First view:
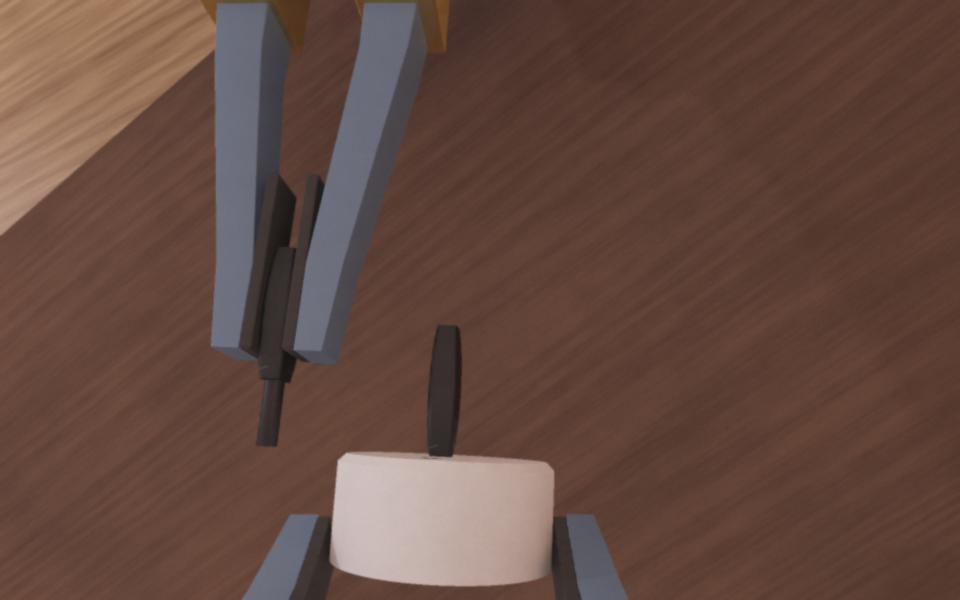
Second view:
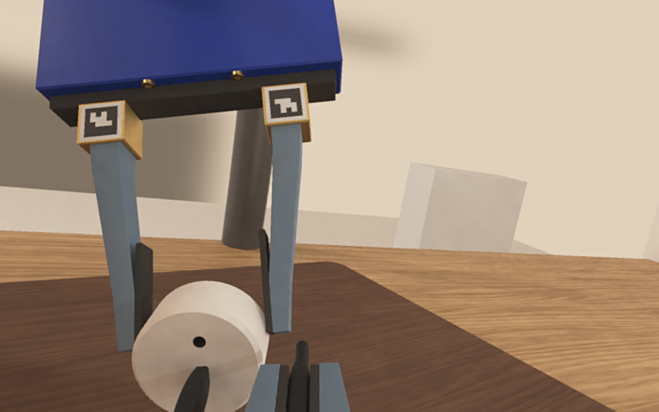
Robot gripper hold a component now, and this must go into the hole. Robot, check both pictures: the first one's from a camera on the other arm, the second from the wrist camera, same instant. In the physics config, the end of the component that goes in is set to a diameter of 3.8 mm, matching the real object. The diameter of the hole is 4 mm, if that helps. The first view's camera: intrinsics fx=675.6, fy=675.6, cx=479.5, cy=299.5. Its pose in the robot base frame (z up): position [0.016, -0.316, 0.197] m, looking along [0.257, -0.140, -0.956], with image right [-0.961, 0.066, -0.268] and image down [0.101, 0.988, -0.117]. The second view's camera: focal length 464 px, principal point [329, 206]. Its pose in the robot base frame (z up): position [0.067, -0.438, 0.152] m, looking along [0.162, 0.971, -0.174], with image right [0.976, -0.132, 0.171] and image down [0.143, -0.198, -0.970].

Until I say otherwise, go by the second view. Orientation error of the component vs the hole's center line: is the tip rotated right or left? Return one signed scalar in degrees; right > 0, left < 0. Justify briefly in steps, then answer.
Tip at [302, 345]
20 mm back along its center line: [300, 390]
If it were straight, that would be at [299, 388]
The difference has a component of 0.9 px right
At about 3.8 px/mm, that's 0.9 / 3.8 = 0.2 mm
Its tail end leans asin(0.2 / 20) = 1° that way, so its tip points left
Answer: -1
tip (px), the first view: [266, 446]
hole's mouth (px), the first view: [432, 458]
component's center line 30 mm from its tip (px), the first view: [286, 288]
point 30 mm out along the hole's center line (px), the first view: [442, 292]
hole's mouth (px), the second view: [199, 342]
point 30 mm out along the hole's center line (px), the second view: [168, 411]
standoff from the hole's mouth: 0.5 mm
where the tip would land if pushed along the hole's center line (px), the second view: [302, 344]
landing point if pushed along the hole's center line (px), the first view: [266, 448]
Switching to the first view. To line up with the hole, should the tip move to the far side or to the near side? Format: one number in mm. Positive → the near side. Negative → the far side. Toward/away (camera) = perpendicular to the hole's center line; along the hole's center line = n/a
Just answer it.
9.9
